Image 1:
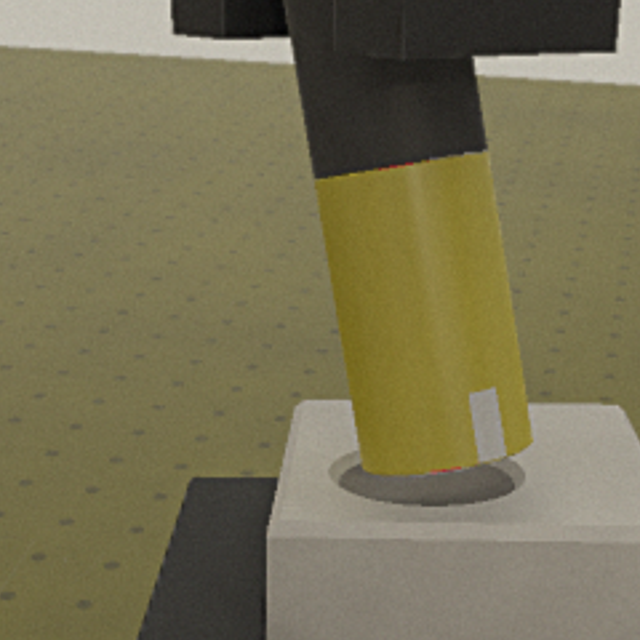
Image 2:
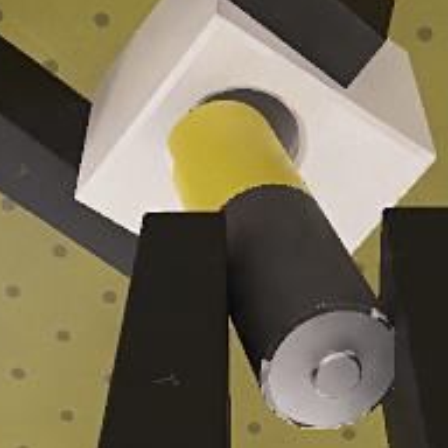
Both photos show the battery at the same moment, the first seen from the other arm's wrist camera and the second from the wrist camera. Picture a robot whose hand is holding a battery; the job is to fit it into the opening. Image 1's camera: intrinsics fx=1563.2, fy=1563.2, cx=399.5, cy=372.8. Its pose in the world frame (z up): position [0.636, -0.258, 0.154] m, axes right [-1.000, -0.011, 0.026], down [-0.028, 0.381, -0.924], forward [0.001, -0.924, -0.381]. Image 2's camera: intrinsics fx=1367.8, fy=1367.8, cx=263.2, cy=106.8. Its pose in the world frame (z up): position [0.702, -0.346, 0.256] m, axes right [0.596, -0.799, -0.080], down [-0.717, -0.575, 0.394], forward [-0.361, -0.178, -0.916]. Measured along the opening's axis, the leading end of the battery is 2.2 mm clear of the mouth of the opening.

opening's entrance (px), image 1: (427, 472)
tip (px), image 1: (448, 457)
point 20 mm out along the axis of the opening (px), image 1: (432, 238)
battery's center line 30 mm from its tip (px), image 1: (389, 94)
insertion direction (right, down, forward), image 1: [-0.02, 0.97, 0.26]
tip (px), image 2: (219, 150)
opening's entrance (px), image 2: (242, 143)
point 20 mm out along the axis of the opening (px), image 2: (245, 225)
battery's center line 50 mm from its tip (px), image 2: (333, 369)
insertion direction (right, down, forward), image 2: [-0.03, -0.46, 0.89]
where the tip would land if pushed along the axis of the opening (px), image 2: (219, 142)
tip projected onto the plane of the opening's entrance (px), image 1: (447, 482)
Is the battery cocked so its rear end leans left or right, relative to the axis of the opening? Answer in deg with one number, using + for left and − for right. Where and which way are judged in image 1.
11
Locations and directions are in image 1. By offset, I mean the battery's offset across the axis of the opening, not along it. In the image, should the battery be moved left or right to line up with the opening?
Left
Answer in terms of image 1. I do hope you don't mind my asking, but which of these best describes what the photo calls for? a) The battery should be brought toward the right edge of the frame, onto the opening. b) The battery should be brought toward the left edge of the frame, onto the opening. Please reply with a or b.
b
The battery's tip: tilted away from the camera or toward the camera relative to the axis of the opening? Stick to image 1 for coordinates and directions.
toward
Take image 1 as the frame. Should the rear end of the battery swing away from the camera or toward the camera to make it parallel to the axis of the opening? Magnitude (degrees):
toward, 8°
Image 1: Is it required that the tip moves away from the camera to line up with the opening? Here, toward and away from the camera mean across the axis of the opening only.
yes
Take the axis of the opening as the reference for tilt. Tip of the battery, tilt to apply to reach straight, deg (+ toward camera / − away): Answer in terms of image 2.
3°
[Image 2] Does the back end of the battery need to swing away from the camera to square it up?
Yes
